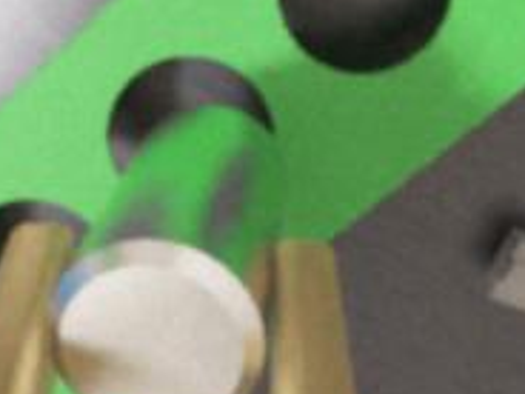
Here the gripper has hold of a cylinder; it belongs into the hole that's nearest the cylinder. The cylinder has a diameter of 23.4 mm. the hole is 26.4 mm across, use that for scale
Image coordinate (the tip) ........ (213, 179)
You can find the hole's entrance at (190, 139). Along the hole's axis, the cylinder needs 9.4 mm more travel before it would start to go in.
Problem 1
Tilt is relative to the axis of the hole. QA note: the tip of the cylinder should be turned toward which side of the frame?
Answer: Left

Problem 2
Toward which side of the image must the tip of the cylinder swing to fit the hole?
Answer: Left

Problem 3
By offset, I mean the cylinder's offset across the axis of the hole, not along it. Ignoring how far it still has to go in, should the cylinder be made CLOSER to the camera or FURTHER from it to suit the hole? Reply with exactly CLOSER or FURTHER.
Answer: CLOSER

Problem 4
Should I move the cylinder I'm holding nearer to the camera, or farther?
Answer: I should move it nearer.
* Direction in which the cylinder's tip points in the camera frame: [0.07, -0.44, 0.90]
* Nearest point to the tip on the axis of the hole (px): (187, 159)
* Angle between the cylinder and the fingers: 18 deg
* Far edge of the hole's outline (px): (181, 217)
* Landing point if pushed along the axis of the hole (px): (215, 157)
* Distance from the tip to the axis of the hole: 4.8 mm
